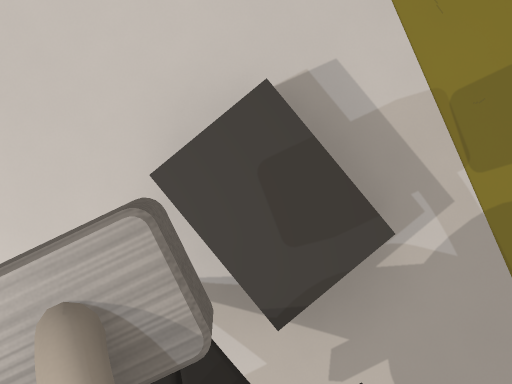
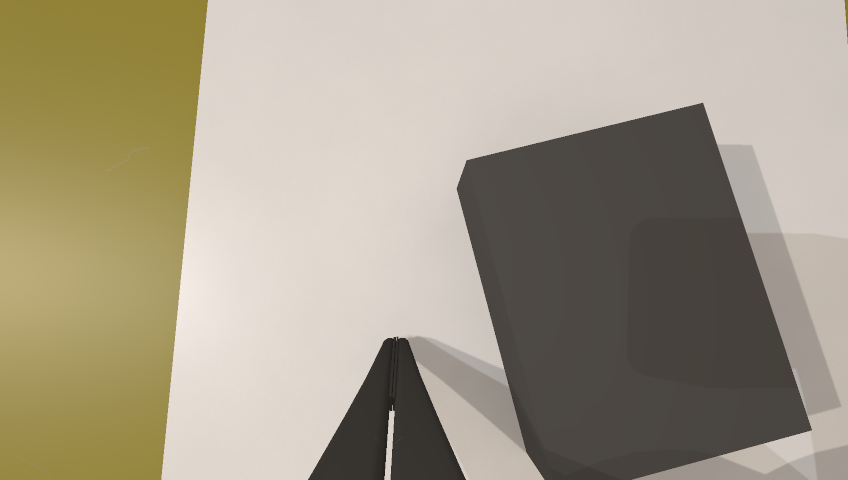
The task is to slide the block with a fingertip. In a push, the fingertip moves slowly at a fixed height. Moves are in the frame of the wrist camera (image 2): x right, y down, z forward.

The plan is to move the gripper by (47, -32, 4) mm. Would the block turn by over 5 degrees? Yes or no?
Yes
